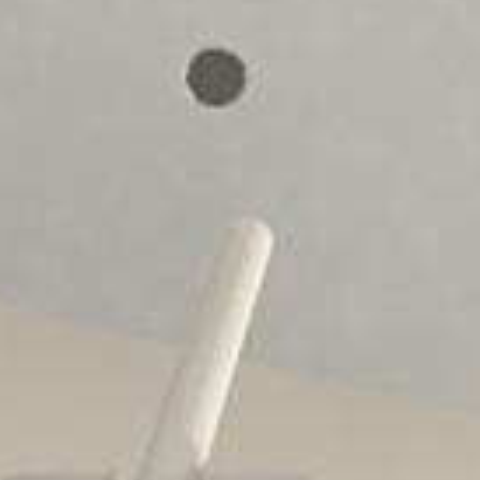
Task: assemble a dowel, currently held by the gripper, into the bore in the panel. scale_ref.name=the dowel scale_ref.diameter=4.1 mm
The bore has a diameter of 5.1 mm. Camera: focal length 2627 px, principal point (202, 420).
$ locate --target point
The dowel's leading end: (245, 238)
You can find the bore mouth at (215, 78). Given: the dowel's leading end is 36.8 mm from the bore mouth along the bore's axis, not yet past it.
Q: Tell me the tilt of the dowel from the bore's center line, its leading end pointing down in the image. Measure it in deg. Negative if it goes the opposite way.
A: -17.1

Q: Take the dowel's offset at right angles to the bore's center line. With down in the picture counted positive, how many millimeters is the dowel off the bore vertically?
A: 3.3 mm

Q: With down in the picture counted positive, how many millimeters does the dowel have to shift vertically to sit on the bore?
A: -3.3 mm

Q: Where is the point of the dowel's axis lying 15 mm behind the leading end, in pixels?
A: (207, 356)

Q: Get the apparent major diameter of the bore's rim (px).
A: 58

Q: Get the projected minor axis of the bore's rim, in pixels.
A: 57

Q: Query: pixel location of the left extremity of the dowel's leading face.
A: (218, 235)

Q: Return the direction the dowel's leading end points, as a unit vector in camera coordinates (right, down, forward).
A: [0.19, -0.61, 0.77]

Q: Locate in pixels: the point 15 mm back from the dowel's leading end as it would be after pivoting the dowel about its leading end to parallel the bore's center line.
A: (248, 301)

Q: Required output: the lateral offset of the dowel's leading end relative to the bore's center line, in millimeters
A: 3.9
